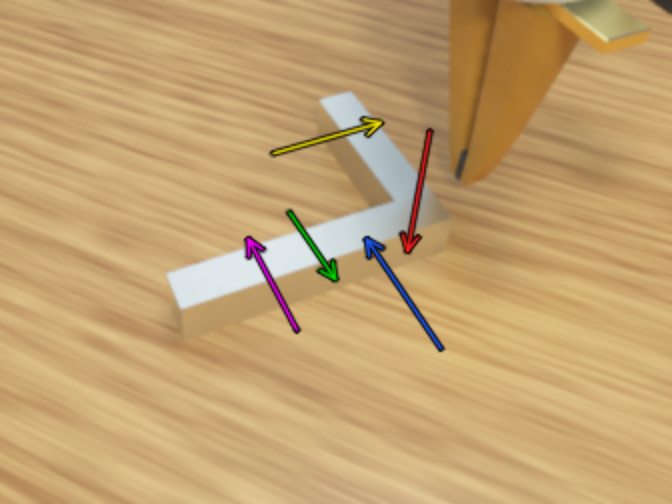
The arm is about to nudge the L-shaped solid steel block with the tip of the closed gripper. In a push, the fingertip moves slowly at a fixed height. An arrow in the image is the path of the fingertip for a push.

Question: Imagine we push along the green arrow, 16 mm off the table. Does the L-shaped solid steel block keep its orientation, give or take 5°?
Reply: No.
